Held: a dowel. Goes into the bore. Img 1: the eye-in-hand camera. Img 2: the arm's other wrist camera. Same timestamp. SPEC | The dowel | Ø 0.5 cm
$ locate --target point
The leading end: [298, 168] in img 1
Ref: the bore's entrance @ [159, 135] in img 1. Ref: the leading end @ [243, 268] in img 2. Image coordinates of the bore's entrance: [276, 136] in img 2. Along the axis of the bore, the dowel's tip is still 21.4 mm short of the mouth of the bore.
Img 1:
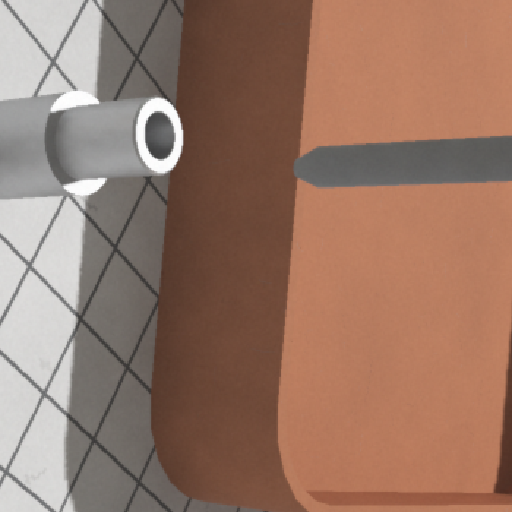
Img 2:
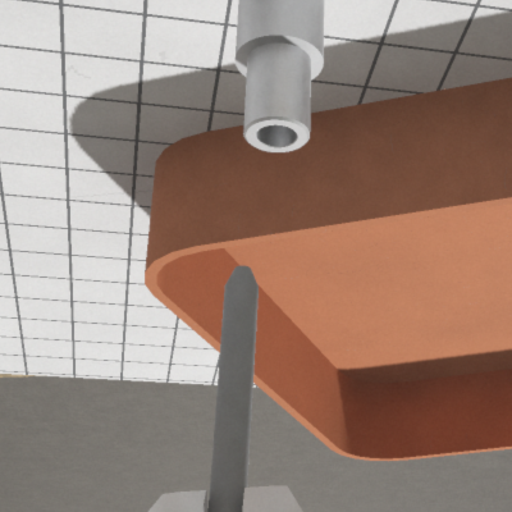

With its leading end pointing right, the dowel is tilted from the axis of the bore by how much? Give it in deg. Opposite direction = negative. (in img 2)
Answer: +1

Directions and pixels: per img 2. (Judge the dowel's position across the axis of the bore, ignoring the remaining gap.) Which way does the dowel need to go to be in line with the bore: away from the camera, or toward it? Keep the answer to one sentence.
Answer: It needs to go toward the camera.

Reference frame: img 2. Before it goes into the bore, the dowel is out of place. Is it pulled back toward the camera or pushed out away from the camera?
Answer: Pushed out

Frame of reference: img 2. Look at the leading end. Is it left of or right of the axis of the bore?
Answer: Left

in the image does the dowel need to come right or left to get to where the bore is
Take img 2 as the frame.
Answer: right

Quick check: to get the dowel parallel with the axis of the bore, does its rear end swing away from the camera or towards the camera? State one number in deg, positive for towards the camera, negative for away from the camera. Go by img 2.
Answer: +1
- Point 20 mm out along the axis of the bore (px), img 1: [285, 123]
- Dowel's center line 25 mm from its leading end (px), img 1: [490, 159]
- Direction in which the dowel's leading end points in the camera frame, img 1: [-0.75, -0.08, 0.66]
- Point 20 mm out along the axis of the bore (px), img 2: [272, 250]
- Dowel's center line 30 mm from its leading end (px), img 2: [229, 469]
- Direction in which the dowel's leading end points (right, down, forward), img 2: [-0.01, -0.87, 0.50]
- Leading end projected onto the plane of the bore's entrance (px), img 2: [249, 147]
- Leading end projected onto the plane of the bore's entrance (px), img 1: [164, 177]
